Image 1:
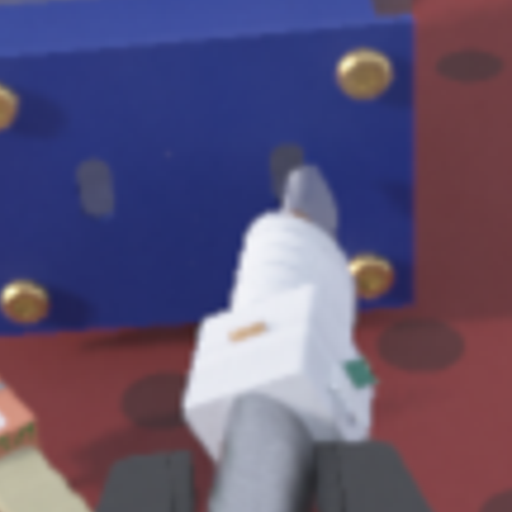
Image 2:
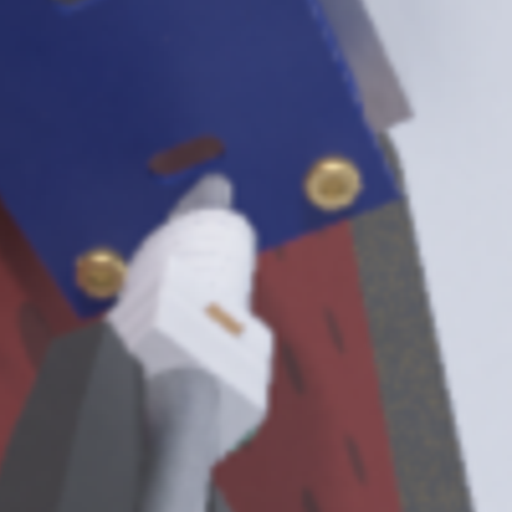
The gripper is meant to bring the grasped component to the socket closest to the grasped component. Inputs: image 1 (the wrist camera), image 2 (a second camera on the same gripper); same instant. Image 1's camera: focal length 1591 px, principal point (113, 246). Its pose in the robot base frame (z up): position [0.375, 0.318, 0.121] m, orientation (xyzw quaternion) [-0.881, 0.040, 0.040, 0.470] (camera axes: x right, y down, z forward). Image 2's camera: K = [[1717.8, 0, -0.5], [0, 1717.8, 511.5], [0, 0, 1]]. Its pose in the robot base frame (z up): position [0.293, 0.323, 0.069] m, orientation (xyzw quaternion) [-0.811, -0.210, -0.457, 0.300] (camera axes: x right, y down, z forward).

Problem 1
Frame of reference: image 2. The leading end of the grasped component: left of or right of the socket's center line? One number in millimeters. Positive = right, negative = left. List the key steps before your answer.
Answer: Tip at (201, 194), socket at (186, 159)
Gap along the axis ≈ 3.0 mm
Pushed straight in, it lands at (202, 178)
Its miss has a component of 16.2 px right
Scale that way ≈ 9.65 px/mm
Offset = 16.2 / 9.65 = 1.7 mm
So: +1.7
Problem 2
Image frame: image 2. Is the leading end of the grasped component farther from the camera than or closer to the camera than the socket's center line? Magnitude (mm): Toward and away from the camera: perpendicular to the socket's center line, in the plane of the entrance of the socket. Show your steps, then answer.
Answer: Image 2: tip at (201, 194), socket at (186, 159)
Image 1: tip at (315, 183), socket at (288, 175)
Let g be the gap along the axis, d the offset away from image 2's camera, and s the offset to the right in image 2
s ≈ 1.7 mm
In image 2 it looks 3.5 mm out along the axis: 0.54 g + 0.84 d - 0.01 s = 3.5
In image 1 it looks 2.8 mm across the axis (right is positive): 0.87 d + 0.5 s = 2.8
Solving: g = 3.0 mm, d = 2.2 mm
So: farther, 2.2 mm
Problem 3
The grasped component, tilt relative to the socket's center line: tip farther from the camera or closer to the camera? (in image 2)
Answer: farther
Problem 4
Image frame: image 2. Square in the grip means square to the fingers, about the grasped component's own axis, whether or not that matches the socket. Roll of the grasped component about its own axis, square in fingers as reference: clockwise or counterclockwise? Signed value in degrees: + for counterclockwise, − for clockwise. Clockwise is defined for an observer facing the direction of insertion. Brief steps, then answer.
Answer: Across its tip, its midline runs from (194, 188) to (209, 200)
Square in the fingers, that would run from (197, 185) to (205, 202)
So it's rolled about 24° counterclockwise
So: +24
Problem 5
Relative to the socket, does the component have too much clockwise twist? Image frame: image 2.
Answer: No.
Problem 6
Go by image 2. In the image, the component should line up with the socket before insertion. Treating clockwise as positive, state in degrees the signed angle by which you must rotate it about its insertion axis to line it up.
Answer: +24°
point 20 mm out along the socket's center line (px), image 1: (302, 277)
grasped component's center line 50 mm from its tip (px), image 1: (266, 492)
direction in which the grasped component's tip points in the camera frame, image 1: [0.19, -0.56, 0.80]
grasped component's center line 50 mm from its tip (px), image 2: (153, 462)
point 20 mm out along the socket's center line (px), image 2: (183, 275)
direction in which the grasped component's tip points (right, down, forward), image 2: [0.17, -0.58, 0.80]
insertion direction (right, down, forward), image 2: [0.09, -0.70, 0.71]
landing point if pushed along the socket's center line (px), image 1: (312, 169)
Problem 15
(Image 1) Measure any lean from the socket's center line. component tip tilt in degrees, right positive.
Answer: 10
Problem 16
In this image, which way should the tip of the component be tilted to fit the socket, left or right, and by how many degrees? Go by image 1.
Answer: Left, 10 degrees
